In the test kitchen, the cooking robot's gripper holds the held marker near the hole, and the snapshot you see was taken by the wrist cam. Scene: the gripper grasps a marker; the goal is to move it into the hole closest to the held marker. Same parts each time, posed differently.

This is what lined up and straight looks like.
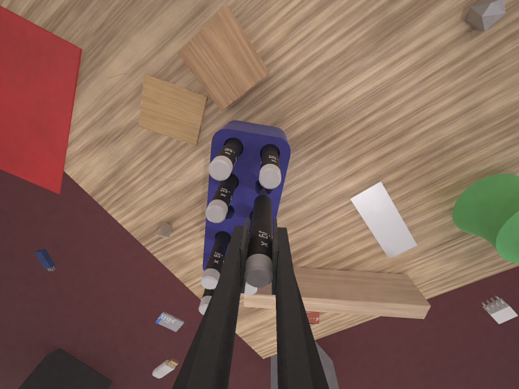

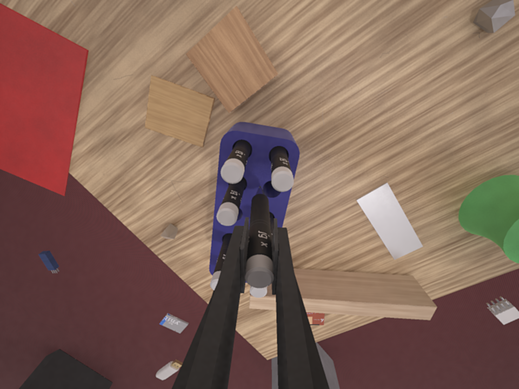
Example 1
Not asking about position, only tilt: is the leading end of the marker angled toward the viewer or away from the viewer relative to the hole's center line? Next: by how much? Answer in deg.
toward, 1 deg
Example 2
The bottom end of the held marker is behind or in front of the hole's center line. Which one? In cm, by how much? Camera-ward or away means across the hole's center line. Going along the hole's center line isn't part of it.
in front, 0.23 cm

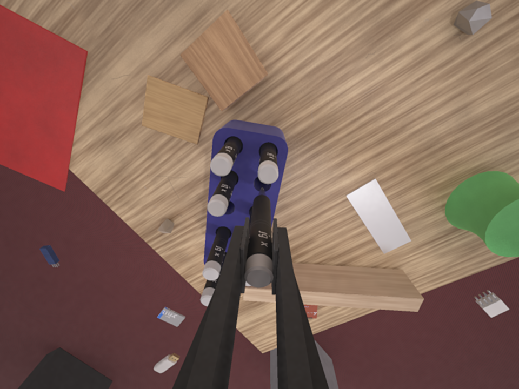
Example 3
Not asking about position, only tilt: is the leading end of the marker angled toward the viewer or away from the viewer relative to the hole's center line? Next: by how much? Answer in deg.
0 deg
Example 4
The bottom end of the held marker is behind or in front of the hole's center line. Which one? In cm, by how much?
in front, 0.05 cm

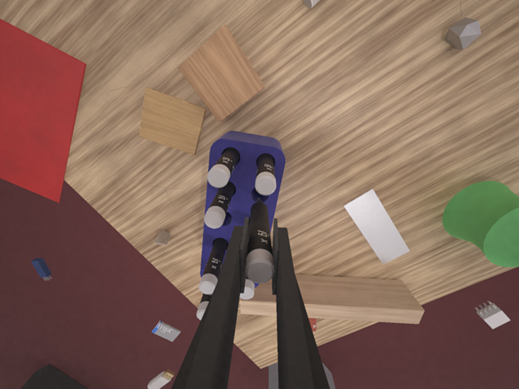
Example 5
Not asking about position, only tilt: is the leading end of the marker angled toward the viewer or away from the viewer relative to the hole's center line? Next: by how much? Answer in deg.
away, 5 deg
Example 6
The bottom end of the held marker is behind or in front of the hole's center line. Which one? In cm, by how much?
behind, 0.06 cm

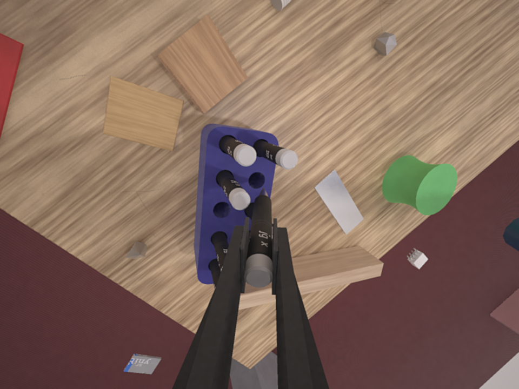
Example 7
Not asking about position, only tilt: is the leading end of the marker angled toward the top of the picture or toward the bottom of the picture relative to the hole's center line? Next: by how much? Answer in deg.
up, 5 deg
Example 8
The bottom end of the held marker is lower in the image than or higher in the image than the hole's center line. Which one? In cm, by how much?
lower, 0.14 cm

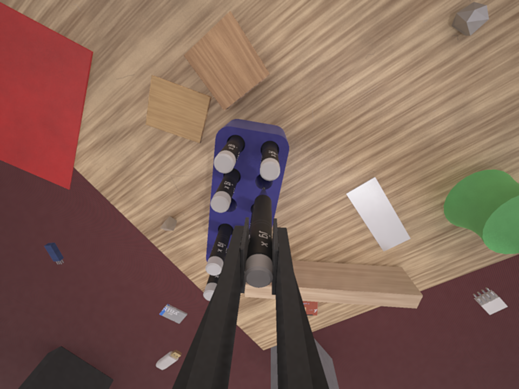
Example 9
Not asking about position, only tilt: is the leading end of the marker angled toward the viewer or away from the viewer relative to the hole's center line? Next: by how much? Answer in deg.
0 deg
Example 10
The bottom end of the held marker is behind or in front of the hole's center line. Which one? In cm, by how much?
in front, 0.06 cm

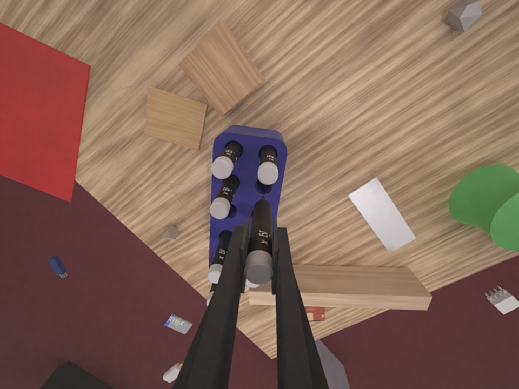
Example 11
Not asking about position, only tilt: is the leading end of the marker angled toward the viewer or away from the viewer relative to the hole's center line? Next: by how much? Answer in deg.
away, 4 deg
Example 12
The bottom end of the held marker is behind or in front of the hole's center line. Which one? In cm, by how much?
behind, 0.30 cm

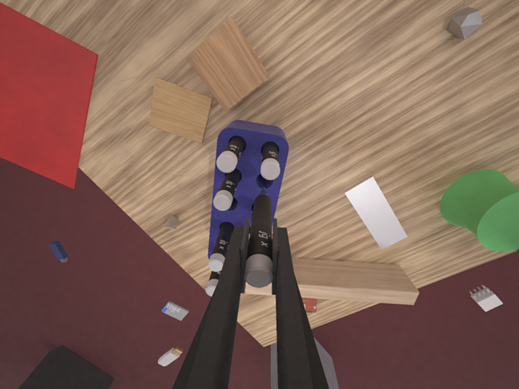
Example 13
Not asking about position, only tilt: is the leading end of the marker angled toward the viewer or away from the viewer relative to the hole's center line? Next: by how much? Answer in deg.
0 deg
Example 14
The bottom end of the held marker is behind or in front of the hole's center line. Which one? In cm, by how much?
in front, 0.22 cm
